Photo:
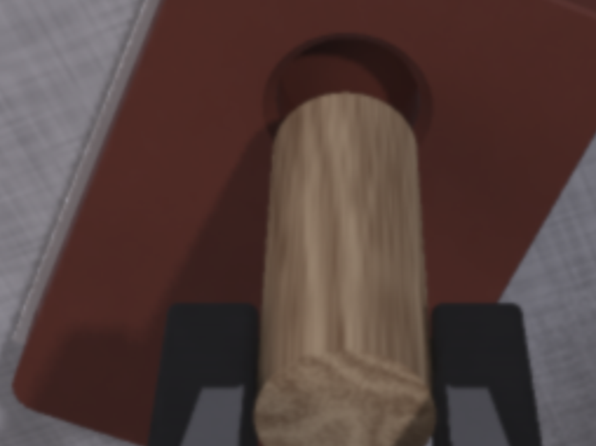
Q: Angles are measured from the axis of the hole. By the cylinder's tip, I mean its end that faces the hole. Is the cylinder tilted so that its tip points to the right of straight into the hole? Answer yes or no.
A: no
